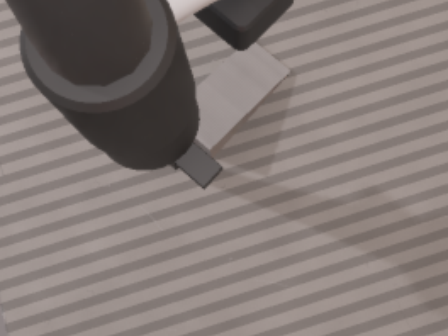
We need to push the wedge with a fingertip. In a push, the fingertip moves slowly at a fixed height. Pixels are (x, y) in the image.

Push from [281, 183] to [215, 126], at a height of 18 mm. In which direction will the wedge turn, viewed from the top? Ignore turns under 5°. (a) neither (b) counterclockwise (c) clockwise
c
